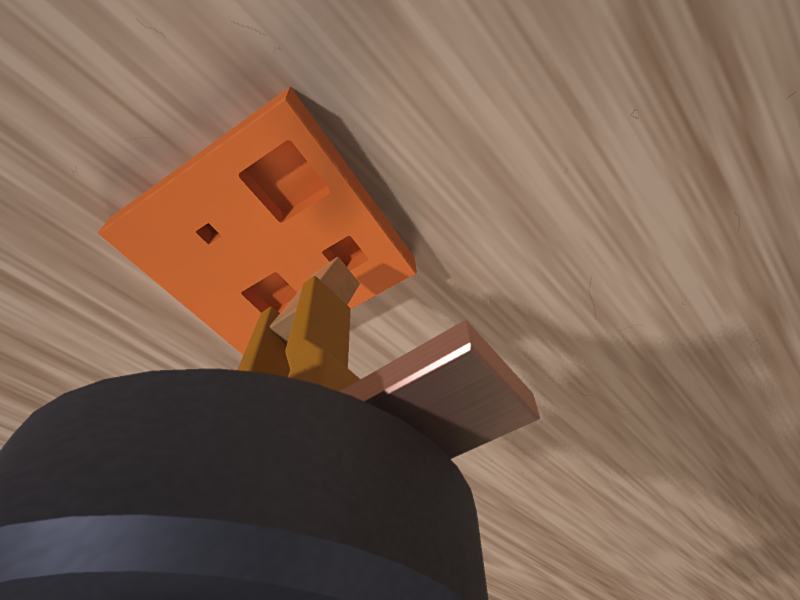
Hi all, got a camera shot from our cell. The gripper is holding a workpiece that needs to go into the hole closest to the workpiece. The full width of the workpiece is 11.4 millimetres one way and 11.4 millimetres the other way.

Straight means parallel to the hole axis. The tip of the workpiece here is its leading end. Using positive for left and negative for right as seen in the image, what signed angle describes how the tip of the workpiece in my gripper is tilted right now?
-15°

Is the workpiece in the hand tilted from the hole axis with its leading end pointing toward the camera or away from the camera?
away

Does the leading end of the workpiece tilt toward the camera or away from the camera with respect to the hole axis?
away

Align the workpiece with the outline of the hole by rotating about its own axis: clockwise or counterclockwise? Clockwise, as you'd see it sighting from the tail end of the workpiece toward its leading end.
clockwise

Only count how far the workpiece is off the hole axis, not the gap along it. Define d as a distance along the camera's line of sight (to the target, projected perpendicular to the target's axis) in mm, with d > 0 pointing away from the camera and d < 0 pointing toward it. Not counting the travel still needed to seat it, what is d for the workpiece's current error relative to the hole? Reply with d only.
1

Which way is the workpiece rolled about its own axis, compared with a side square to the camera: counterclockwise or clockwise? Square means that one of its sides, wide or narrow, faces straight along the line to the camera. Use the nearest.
clockwise

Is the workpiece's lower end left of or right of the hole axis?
left

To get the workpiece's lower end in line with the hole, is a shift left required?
no

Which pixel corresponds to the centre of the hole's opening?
(345, 255)

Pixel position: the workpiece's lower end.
(336, 278)

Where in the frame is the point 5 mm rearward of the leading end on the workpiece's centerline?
(332, 285)

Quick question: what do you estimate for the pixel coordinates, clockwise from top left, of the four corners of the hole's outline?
(320, 251), (349, 234), (369, 259), (341, 275)

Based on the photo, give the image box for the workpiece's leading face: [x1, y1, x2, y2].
[314, 257, 358, 298]

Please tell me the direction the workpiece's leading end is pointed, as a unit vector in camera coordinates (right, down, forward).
[0.18, -0.45, 0.87]

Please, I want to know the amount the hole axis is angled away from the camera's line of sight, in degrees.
33 degrees

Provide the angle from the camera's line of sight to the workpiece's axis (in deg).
31 degrees

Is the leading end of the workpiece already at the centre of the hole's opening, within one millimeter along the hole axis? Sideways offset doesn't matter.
no

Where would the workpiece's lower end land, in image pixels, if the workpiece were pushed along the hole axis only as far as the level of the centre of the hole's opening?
(338, 259)
